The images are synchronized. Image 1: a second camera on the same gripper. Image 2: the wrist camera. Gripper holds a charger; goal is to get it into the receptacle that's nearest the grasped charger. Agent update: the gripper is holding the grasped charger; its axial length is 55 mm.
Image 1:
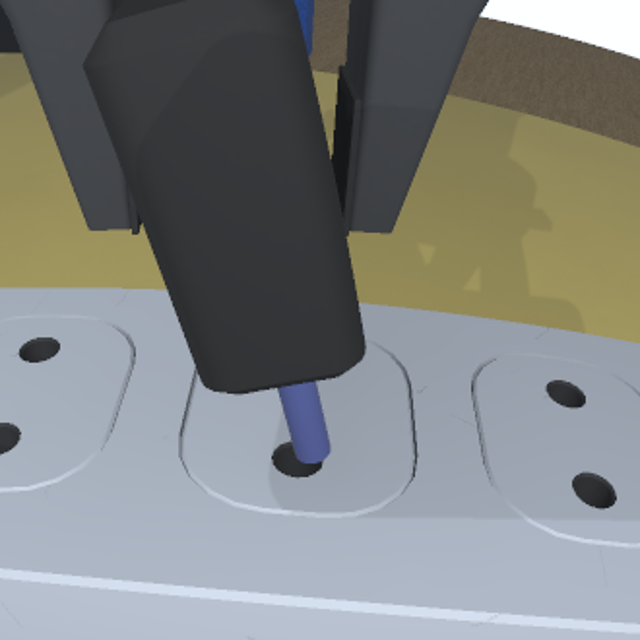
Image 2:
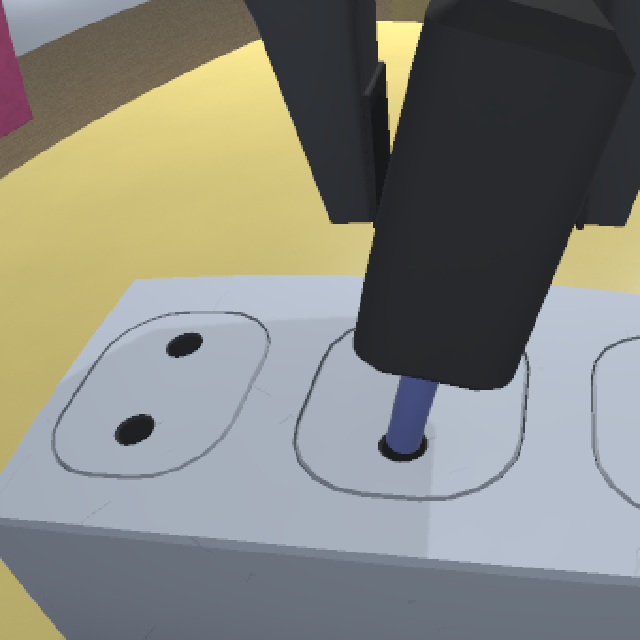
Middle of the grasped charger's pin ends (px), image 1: (309, 402)
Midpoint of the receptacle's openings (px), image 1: (301, 407)
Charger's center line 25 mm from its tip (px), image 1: (266, 235)
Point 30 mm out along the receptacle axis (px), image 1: (318, 196)
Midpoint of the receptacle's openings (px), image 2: (415, 394)
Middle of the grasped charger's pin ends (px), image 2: (407, 392)
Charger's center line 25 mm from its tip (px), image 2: (452, 231)
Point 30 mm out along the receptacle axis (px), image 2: (402, 189)
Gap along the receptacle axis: 0.6 mm
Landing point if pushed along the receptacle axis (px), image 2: (408, 396)
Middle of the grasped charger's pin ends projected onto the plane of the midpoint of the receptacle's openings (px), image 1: (308, 406)
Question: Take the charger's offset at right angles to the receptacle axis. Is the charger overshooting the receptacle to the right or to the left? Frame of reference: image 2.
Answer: left
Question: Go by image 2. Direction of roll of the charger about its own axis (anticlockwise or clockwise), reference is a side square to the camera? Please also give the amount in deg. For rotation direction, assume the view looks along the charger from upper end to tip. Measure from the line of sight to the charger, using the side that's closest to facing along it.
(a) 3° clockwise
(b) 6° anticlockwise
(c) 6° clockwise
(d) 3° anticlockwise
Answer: b
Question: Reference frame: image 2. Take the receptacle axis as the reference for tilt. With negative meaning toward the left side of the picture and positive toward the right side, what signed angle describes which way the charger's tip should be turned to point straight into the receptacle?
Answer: +14°
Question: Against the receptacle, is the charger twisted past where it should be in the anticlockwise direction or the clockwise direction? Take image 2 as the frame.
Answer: anticlockwise
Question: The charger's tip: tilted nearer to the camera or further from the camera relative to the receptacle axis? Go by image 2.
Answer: Further
